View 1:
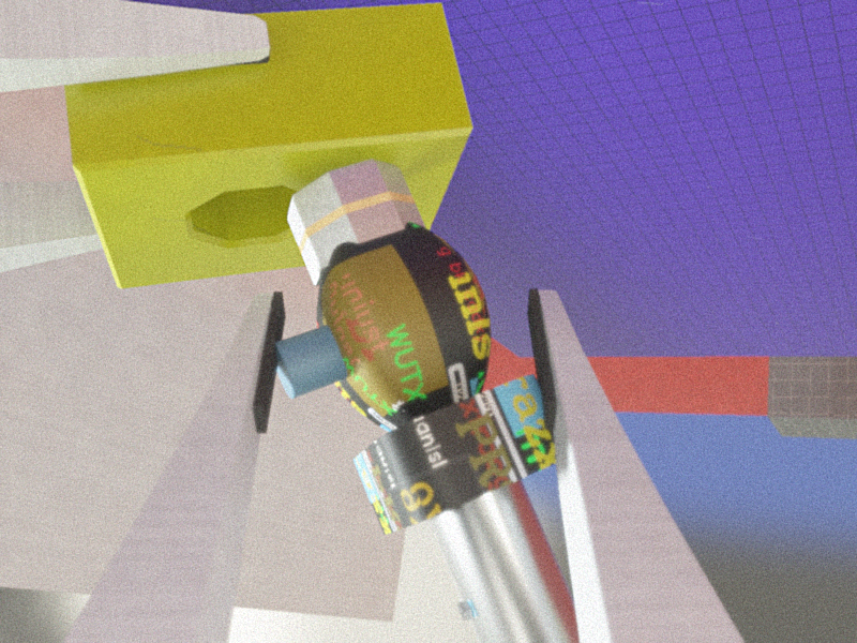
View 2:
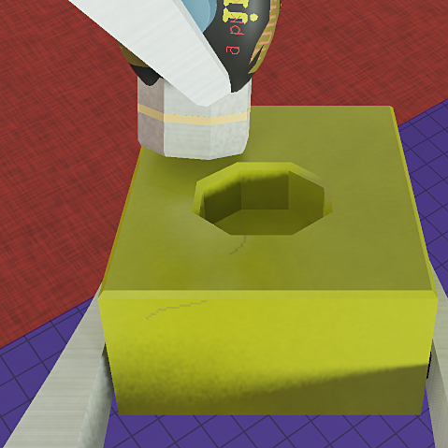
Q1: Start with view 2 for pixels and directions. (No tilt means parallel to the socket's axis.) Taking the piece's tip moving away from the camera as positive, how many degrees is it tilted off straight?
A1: -12°
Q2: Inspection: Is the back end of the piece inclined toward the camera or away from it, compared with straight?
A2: The back end is inclined 12° away from the camera.
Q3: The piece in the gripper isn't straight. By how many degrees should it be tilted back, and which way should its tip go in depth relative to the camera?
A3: 12°, tip away from the camera
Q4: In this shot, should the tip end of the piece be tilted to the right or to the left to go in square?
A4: It should be tilted to the right.
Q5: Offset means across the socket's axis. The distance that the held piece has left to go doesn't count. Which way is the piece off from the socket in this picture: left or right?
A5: left
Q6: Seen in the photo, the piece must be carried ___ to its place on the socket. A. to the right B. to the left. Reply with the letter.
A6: A
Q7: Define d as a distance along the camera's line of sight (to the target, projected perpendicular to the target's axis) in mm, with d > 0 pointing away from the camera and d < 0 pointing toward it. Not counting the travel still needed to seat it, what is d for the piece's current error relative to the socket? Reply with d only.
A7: 12.0
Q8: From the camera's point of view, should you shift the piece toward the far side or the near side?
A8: The near side
